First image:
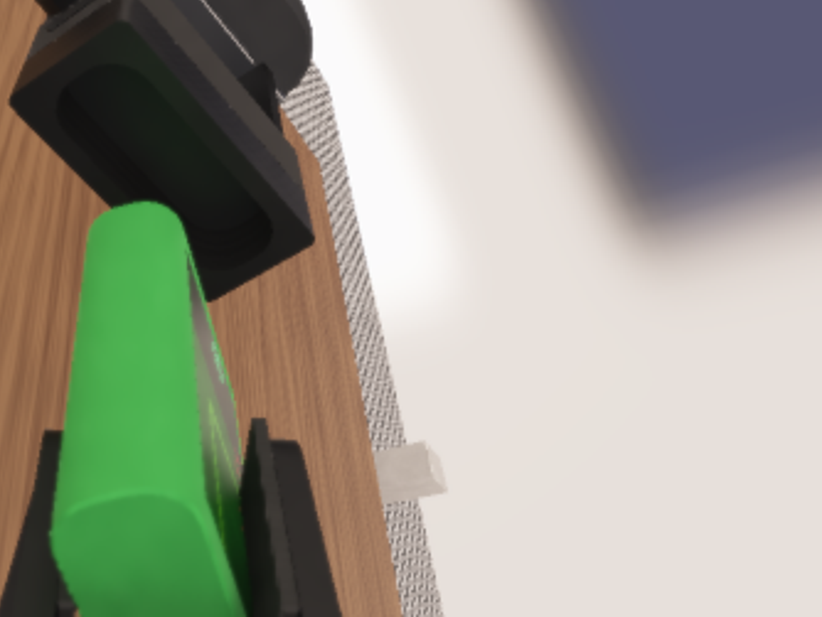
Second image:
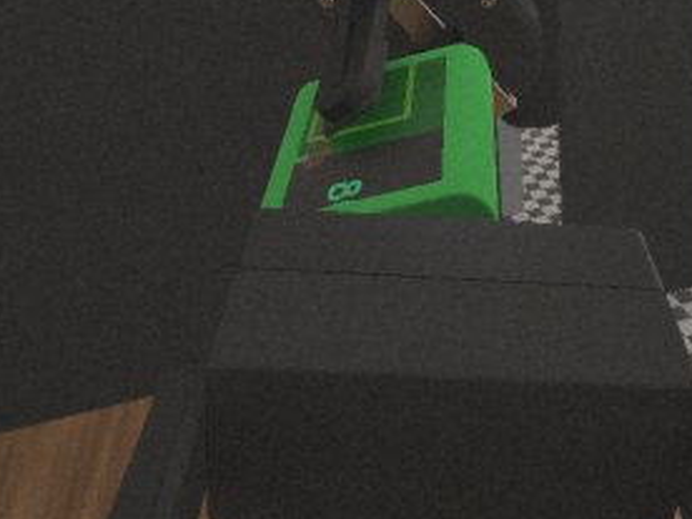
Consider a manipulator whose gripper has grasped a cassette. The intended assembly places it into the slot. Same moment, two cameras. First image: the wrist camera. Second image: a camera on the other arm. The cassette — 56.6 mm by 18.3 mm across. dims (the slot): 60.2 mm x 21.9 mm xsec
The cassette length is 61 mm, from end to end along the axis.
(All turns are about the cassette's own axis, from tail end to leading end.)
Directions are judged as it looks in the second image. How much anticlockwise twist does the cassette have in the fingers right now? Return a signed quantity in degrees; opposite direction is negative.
-20.6

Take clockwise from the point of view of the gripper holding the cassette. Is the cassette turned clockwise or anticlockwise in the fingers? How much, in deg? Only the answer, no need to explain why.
20.6° anticlockwise

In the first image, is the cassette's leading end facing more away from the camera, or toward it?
away

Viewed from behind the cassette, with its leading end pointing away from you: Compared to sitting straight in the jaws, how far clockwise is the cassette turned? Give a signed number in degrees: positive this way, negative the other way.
-20.6
